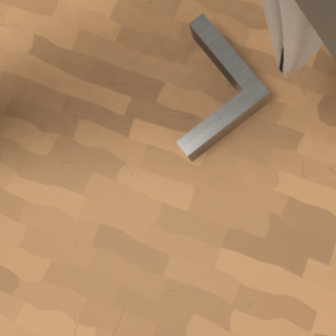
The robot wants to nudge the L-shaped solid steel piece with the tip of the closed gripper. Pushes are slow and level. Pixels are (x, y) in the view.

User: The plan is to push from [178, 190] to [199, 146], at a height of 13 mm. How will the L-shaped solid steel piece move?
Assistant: It slides along with almost no turn.
